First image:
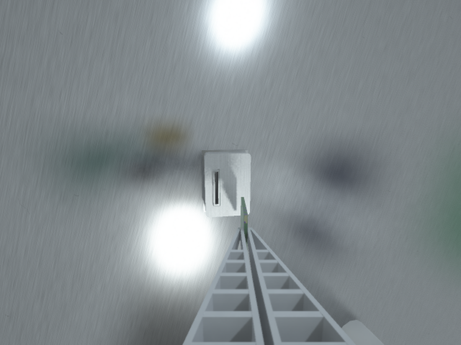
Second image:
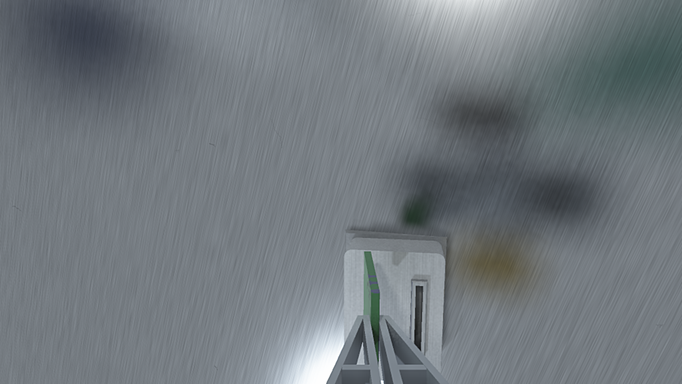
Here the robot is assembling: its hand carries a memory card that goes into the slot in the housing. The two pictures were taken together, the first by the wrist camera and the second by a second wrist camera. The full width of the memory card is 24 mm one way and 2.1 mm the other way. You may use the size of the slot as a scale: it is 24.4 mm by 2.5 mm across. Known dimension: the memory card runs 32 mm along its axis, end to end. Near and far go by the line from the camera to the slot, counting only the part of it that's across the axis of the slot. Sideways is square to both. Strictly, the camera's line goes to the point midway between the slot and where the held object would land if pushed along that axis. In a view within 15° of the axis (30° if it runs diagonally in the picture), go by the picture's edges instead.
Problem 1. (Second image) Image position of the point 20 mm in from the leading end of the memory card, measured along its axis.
[371, 317]
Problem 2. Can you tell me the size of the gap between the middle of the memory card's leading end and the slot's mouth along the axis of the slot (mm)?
13
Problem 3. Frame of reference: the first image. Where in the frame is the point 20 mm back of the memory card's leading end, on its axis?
[244, 226]
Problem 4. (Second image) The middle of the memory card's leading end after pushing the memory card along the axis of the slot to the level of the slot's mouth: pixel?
[370, 273]
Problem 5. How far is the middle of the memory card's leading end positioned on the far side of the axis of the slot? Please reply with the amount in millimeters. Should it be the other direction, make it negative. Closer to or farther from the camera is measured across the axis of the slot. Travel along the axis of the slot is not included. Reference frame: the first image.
21
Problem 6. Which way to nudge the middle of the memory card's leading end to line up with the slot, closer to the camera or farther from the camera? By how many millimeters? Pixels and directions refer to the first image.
21 mm closer
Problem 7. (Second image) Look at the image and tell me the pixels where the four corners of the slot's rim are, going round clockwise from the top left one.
[415, 285], [423, 286], [421, 353], [413, 352]
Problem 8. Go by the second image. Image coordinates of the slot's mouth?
[418, 319]
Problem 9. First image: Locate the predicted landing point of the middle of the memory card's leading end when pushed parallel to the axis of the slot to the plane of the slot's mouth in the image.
[238, 207]
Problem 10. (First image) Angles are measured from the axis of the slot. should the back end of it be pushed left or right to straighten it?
right
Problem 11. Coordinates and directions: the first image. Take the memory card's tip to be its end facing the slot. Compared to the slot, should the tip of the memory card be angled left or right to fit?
Left.
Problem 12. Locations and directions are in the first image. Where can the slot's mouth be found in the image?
[216, 188]
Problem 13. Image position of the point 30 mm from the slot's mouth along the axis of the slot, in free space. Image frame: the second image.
[420, 369]
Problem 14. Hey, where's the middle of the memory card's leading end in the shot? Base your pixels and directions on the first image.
[242, 213]
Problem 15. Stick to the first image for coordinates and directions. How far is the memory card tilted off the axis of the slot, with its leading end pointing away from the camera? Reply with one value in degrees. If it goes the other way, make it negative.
4
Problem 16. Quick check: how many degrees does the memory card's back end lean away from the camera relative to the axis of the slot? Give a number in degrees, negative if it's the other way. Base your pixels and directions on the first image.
-4
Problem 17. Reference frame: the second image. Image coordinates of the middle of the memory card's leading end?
[367, 288]
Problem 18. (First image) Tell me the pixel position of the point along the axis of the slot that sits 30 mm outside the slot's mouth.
[221, 201]
